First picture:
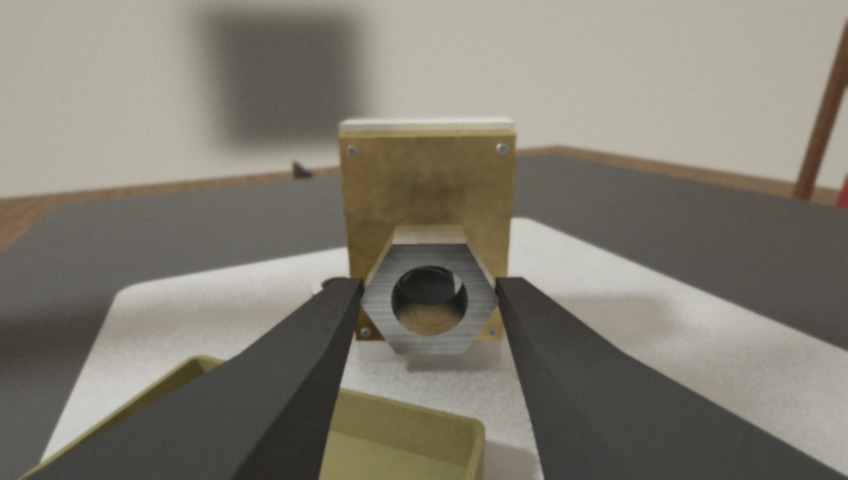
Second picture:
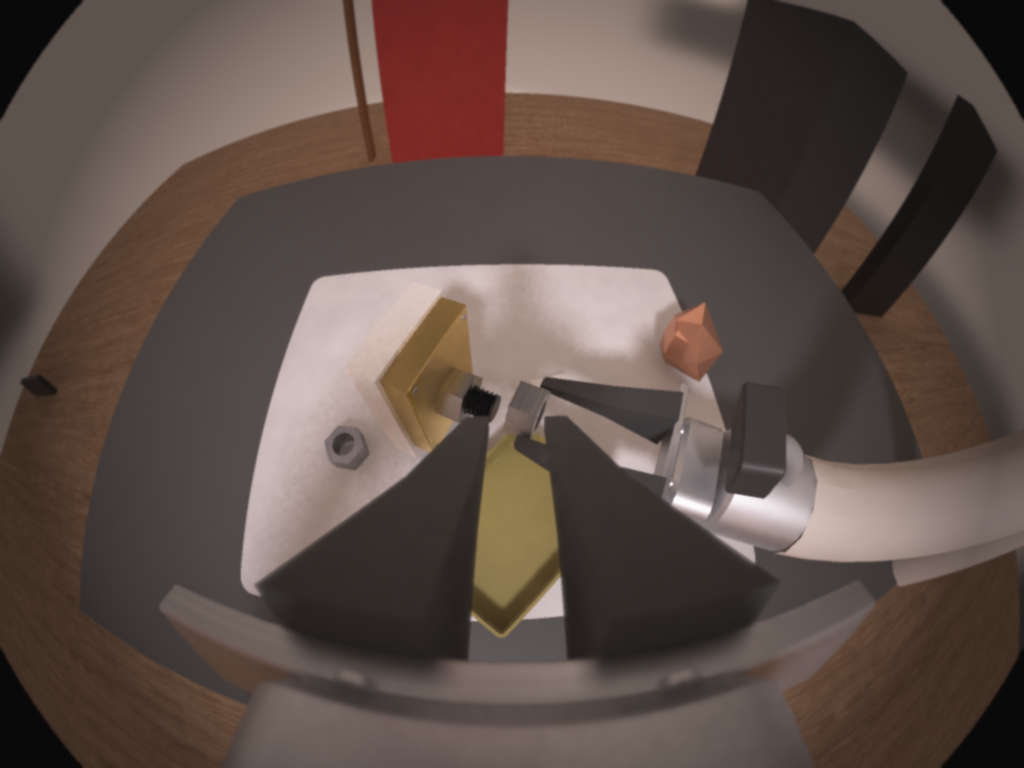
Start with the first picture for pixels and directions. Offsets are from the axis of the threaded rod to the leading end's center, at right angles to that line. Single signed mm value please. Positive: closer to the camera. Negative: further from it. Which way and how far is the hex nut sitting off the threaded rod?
13
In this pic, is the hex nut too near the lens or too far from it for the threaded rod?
Too near
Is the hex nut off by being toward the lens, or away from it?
Toward the lens, 13 mm.
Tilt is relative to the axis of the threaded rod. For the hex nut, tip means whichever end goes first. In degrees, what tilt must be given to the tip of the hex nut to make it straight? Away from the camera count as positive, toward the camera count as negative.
-2°
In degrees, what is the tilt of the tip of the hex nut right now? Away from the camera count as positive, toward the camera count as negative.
+2°
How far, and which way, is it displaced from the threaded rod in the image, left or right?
1 mm right
